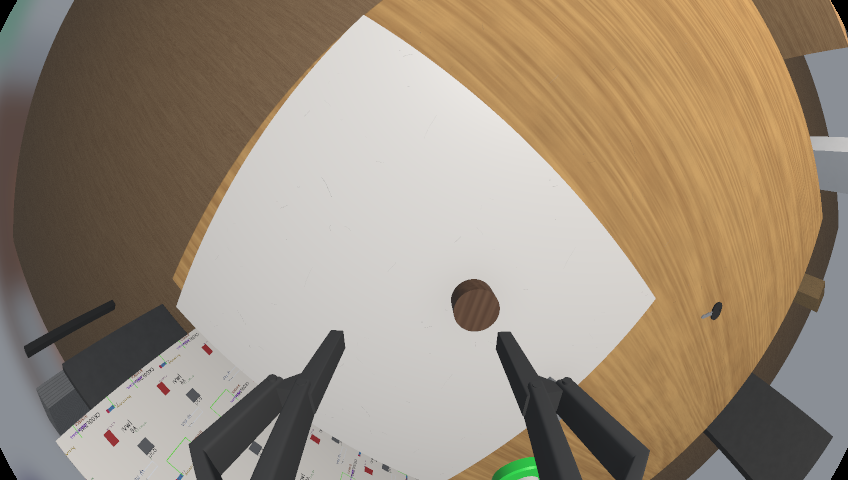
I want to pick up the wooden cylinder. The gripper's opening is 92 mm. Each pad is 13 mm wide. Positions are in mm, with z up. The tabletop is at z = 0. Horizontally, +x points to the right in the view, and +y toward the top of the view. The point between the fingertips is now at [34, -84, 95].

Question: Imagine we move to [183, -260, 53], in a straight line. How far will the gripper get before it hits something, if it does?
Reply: All the way

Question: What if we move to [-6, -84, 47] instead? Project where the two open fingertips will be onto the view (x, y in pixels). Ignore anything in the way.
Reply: [311, 305] and [429, 309]

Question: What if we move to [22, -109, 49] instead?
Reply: [348, 336] and [466, 338]
